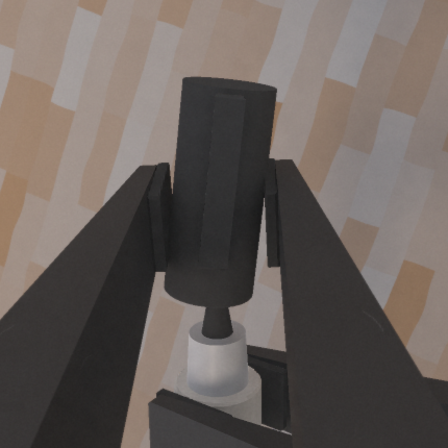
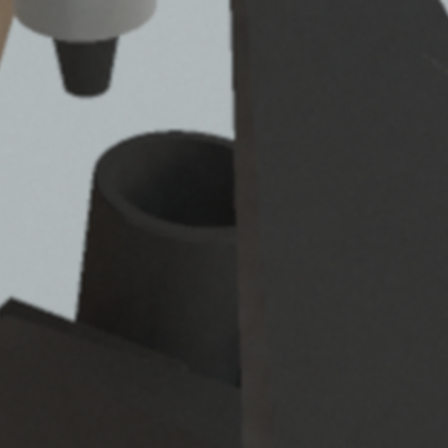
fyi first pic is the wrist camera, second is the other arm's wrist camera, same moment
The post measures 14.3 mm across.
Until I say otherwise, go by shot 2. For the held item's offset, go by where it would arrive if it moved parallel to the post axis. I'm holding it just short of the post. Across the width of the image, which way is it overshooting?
To the right.
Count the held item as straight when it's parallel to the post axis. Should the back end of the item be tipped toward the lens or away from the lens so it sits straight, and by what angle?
Away from the lens, 3°
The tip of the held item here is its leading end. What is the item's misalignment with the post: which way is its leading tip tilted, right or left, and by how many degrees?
Right, 7 degrees
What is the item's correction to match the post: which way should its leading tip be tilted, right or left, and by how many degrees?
Left, 7 degrees
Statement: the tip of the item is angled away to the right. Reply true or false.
true
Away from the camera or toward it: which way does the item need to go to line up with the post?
away
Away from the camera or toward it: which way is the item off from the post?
toward
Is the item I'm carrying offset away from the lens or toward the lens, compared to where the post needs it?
It's offset toward the lens.
